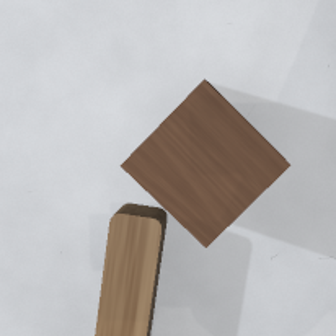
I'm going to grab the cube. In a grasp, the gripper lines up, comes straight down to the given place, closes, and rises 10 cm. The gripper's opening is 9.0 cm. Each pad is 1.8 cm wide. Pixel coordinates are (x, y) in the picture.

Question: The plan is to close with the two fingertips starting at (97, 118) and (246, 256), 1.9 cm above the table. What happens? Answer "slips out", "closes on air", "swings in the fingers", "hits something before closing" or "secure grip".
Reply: secure grip
